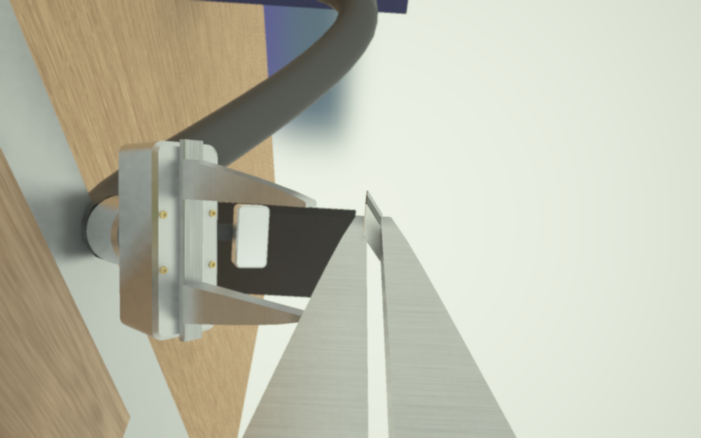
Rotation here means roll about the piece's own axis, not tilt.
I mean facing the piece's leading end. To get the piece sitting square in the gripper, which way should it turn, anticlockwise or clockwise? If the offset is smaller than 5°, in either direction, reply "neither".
anticlockwise

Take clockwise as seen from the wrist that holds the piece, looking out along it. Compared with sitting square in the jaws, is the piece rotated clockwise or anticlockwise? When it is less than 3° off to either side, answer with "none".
anticlockwise

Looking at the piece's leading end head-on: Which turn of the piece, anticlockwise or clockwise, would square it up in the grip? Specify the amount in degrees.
anticlockwise, 32°

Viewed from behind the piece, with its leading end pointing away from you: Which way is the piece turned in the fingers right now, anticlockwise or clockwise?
anticlockwise
